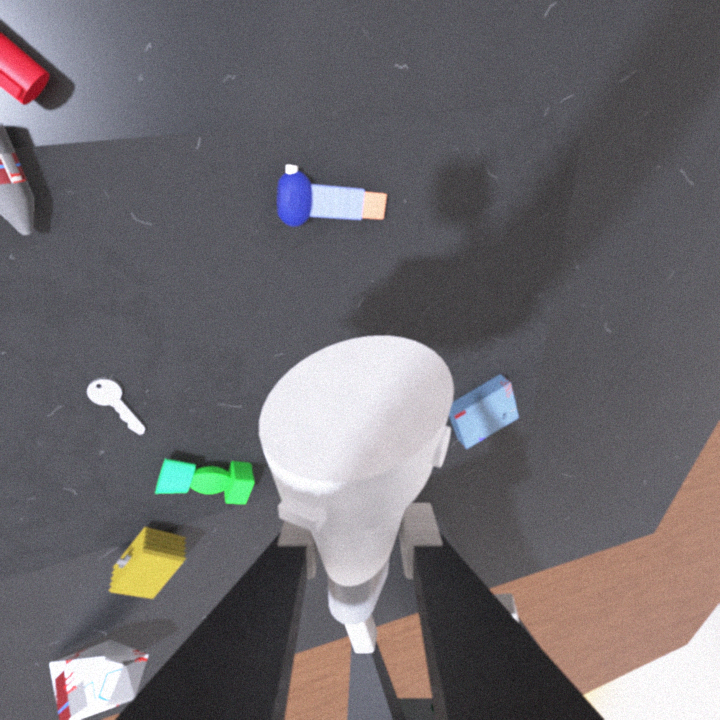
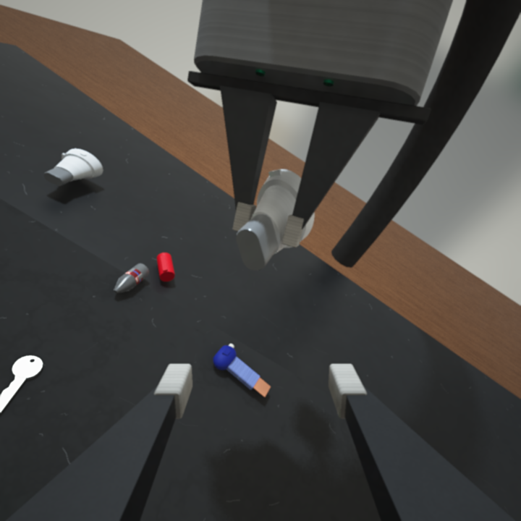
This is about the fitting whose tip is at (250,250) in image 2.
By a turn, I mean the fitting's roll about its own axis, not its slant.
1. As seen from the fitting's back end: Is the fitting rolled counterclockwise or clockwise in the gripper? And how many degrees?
clockwise, 24°
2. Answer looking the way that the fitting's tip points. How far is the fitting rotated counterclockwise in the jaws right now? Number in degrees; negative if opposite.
-24
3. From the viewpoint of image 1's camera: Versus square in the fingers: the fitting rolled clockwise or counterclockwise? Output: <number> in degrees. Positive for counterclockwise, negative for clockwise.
-24
